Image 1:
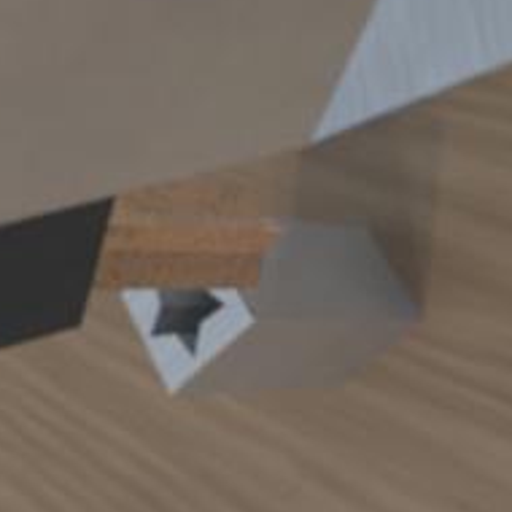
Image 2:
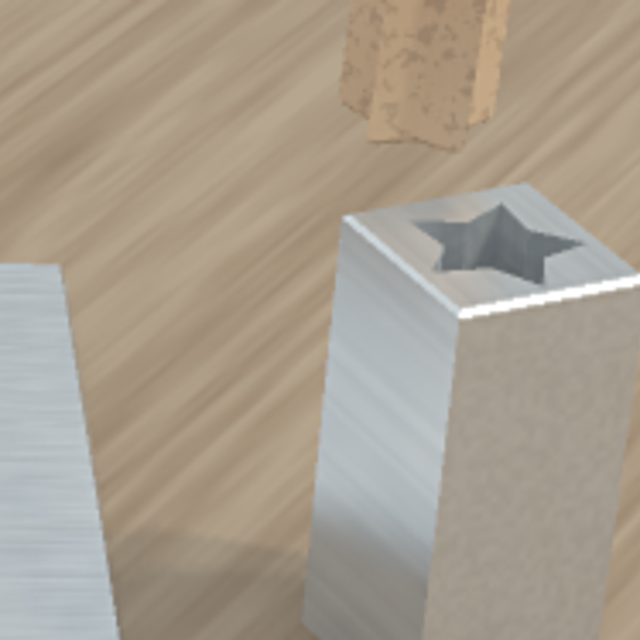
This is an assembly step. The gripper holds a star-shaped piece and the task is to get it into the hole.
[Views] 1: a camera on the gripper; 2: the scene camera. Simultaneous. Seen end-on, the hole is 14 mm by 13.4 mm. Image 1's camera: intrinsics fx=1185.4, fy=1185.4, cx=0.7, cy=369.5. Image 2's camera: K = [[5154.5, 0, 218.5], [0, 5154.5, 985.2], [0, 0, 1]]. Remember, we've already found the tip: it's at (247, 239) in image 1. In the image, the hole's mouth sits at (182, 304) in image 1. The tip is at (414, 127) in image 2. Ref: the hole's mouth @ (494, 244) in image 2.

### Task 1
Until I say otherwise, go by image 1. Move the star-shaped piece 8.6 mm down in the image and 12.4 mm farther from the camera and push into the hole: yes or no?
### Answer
No. Turn the star-shaped piece 5 deg clockwise, as seen from its back end. Then make that move, and guide it straight in.
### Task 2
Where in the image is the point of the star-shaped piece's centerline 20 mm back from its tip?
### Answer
(129, 235)
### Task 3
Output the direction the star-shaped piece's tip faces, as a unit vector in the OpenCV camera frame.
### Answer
[0.78, -0.05, 0.63]
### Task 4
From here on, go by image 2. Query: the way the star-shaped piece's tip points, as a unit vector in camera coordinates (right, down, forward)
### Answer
[-0.11, 0.82, 0.56]
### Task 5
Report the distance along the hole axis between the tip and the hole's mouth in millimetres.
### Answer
2.8 mm
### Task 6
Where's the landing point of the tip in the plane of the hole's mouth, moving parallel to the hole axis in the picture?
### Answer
(410, 159)
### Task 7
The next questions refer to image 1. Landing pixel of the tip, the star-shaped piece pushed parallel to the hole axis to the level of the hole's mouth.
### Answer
(262, 240)
